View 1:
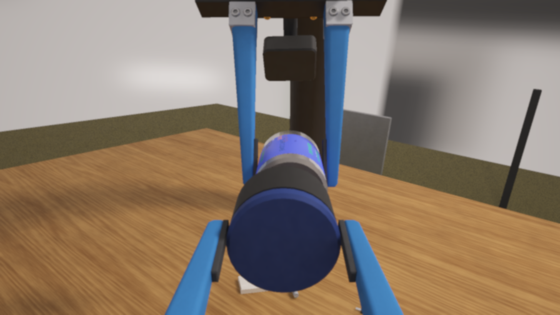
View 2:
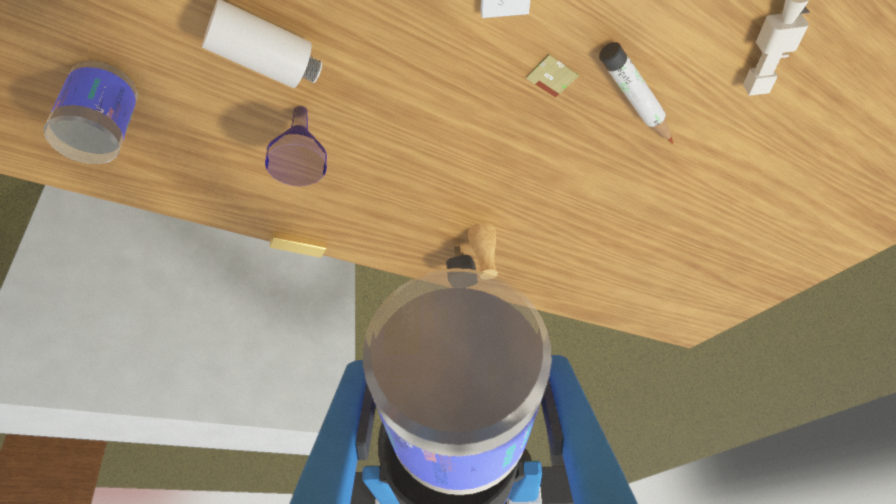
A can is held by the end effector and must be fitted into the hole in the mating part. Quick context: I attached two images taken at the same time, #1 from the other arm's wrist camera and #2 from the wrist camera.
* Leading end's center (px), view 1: (290, 194)
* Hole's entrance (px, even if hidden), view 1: (283, 210)
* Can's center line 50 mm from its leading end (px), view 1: (290, 161)
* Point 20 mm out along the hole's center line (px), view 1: (283, 193)
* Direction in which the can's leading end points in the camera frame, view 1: [-0.02, 0.34, -0.94]
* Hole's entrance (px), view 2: (448, 439)
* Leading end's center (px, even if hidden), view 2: (458, 422)
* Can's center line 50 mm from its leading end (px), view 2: (456, 357)
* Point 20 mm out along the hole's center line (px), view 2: (446, 420)
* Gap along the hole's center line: 18.8 mm
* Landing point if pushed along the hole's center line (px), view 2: (460, 440)
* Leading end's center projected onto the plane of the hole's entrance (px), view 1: (291, 209)
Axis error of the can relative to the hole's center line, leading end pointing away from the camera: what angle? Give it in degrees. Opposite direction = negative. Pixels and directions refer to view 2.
1.3
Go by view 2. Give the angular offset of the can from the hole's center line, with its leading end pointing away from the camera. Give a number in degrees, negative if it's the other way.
1.3
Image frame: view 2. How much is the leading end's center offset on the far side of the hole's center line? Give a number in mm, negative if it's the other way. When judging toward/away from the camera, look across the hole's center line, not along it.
-0.6
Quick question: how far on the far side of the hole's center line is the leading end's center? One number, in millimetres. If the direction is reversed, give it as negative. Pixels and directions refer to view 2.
-0.6
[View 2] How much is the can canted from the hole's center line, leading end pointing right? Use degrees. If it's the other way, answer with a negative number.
-0.8
